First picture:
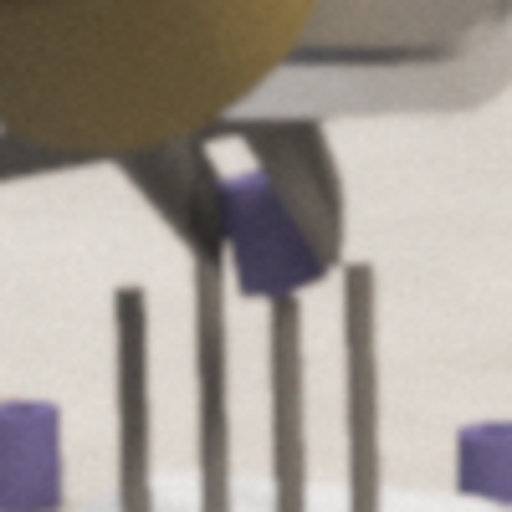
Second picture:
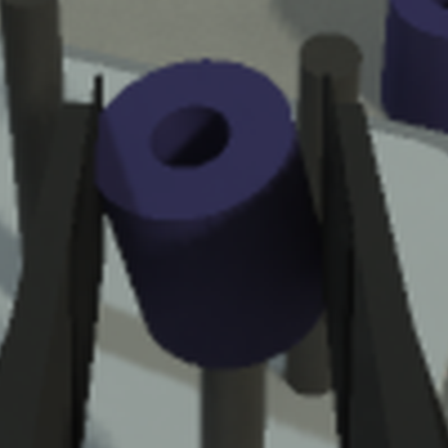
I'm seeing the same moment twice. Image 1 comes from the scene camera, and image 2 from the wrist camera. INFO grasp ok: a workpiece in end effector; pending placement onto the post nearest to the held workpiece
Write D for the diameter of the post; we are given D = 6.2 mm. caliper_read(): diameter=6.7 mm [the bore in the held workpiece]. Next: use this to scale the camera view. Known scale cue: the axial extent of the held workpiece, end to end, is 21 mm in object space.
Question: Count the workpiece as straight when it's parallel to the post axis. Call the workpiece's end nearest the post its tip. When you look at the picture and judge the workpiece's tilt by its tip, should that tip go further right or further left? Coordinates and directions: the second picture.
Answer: The tip should go further left.
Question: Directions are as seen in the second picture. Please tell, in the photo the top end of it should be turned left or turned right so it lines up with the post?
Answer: right
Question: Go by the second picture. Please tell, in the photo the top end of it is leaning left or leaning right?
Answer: left
